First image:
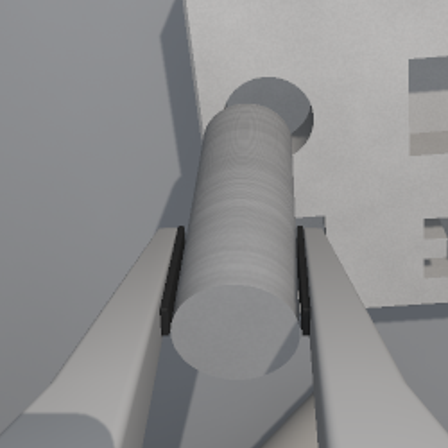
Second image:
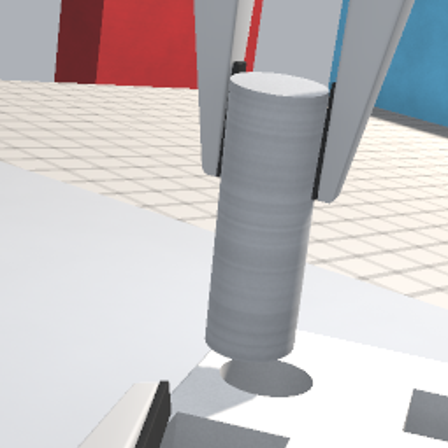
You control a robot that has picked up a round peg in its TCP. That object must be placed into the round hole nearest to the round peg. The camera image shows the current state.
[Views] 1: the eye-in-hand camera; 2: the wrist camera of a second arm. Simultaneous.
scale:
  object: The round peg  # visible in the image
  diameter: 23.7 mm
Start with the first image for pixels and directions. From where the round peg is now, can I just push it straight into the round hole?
No. Tilt the round peg's rear end 6.4° closer to the camera, pivoting on its tip. Move the round peg 5 mm right and 3 mm closer to the camera. Then push it straight in.
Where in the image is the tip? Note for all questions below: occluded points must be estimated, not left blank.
(247, 142)
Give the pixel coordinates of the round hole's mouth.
(268, 120)
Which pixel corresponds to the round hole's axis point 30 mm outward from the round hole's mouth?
(267, 167)
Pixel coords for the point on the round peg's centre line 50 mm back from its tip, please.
(239, 265)
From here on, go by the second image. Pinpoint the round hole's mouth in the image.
(266, 376)
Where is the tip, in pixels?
(249, 340)
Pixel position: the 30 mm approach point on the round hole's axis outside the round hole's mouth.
(283, 271)
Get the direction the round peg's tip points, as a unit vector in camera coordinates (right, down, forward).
[-0.15, 0.92, 0.37]
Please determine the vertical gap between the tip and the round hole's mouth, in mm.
10 mm
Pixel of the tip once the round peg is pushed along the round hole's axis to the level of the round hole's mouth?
(244, 374)
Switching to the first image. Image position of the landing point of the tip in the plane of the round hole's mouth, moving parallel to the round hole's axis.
(248, 128)
